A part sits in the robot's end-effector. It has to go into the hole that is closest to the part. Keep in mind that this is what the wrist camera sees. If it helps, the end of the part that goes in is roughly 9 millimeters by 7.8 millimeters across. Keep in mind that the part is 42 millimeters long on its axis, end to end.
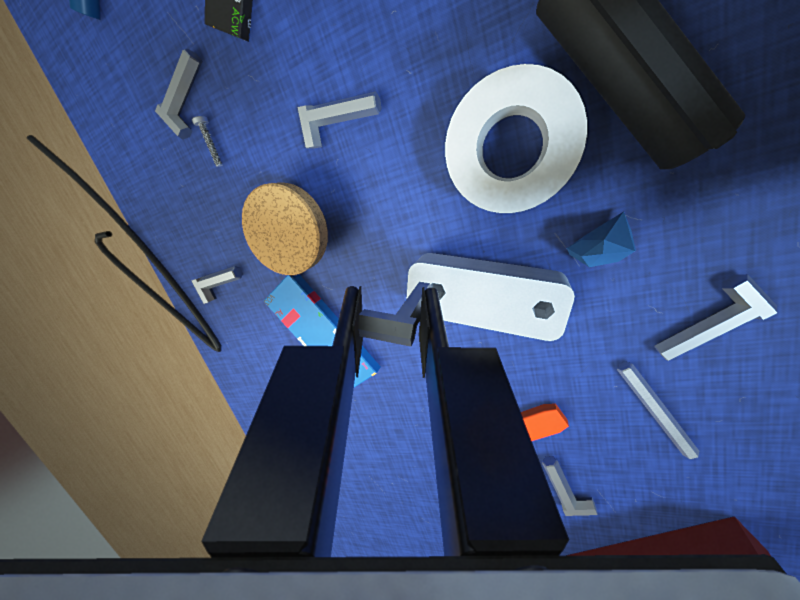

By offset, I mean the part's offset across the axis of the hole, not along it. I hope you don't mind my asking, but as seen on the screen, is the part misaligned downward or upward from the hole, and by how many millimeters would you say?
Upward, 7.5 mm

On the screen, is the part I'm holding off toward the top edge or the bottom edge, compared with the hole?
top

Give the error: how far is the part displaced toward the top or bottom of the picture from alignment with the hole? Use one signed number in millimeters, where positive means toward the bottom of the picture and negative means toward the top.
-7.5 mm

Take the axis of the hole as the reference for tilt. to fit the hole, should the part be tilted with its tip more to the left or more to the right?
right

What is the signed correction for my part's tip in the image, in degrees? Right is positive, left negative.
3°

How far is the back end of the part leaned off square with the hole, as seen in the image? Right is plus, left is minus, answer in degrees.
3°

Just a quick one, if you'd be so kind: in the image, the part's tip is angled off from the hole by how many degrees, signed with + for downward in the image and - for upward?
+2°

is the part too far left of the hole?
yes
